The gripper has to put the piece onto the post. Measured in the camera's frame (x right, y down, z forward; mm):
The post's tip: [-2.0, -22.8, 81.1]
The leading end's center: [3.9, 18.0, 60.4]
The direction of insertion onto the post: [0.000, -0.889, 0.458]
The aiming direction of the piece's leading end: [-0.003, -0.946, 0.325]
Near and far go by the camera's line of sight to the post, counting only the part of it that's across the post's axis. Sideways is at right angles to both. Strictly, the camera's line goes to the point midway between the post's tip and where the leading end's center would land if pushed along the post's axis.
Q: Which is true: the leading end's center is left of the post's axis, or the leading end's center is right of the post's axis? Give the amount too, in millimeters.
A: 6 mm right
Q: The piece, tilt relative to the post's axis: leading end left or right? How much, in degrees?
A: 0.0 degrees
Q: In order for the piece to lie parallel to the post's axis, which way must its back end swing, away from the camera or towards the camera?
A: Towards
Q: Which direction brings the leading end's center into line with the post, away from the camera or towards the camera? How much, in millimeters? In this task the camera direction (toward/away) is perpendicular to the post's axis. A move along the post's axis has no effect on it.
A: 0 mm
